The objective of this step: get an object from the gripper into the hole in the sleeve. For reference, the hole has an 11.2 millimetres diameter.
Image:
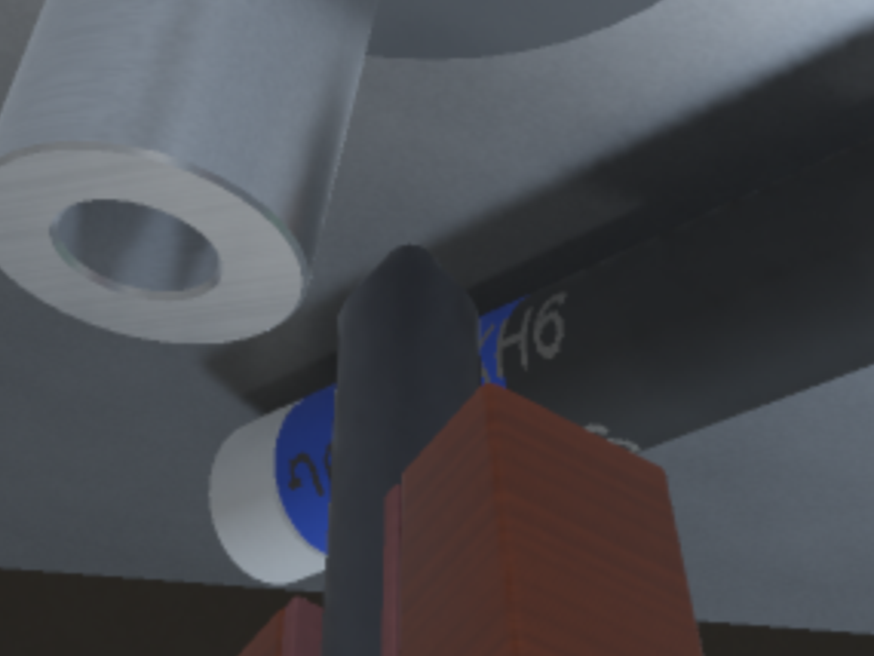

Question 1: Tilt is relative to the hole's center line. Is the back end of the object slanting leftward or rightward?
It slants rightward.

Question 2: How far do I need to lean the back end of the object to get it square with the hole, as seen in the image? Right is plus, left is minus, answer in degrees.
-6.4°

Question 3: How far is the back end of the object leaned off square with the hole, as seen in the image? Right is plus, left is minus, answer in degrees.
6.4°

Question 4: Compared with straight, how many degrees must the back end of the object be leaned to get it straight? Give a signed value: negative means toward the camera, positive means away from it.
+17.9°

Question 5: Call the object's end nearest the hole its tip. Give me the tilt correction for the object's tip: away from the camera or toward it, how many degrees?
Toward the camera, 17.9°

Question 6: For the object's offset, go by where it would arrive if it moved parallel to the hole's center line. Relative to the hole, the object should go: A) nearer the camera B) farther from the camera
B

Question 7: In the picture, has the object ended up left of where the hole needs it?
No

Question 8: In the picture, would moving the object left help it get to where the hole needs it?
Yes
